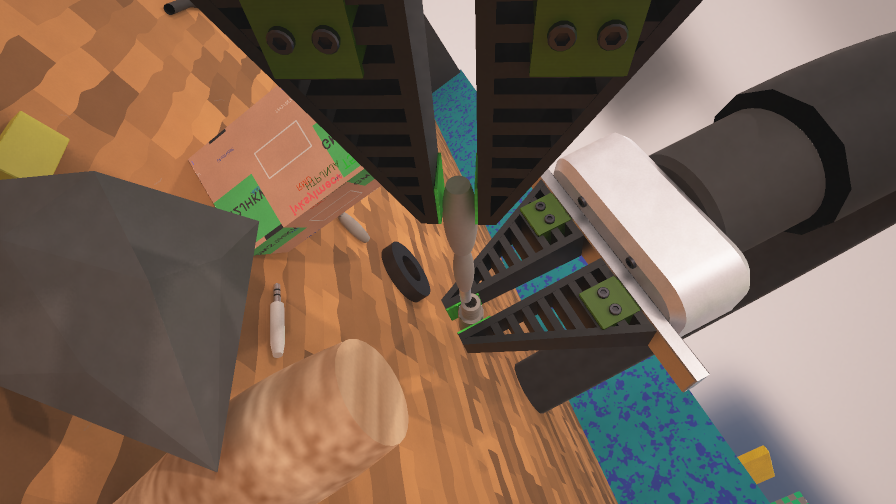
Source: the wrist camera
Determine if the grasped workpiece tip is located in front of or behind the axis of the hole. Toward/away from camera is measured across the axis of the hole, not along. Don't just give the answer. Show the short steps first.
Tip at [465, 298], hole at [470, 302]
Gap along the axis ≈ 1.8 mm
Pushed straight in, it lands at [465, 300]
Its miss has a component of 2.2 px away from the viewer
Scale that way ≈ 2.25 px/mm
Offset = 2.2 / 2.25 = 1.0 mm
Answer: behind
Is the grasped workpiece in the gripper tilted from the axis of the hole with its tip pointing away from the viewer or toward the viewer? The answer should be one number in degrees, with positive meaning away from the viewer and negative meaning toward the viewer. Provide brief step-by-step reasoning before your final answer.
Tip at [465, 298]
50 mm back along its center line: [460, 227]
If it were straight, that would be at [463, 228]
The difference has a component of 1.4 px away from the viewer
At about 2.68 px/mm, that's 1.4 / 2.68 = 0.5 mm
Its rear end leans asin(0.5 / 50) = 1° that way, so its tip points toward the viewer
Answer: -1
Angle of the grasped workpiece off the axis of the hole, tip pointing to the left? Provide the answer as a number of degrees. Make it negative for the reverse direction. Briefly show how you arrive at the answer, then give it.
Tip at [465, 298]
50 mm back along its center line: [460, 227]
If it were straight, that would be at [463, 228]
The difference has a component of 2.3 px to the left
At about 3.24 px/mm, that's 2.3 / 3.24 = 0.7 mm
Its rear end leans asin(0.7 / 50) = 1° that way, so its tip points to the right
Answer: -1
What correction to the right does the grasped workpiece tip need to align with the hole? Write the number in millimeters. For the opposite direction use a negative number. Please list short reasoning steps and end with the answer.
Tip at [465, 298], hole at [470, 302]
Gap along the axis ≈ 1.8 mm
Pushed straight in, it lands at [465, 300]
Its miss has a component of 4.8 px to the left
Scale that way ≈ 2.46 px/mm
Offset = 4.8 / 2.46 = 2.0 mm
Answer: 2.0
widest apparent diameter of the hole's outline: 12 px
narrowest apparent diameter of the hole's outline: 11 px
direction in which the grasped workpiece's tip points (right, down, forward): [0.06, 0.53, 0.84]
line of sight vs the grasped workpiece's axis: 26°
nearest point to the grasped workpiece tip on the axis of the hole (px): [470, 300]
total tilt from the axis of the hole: 1°
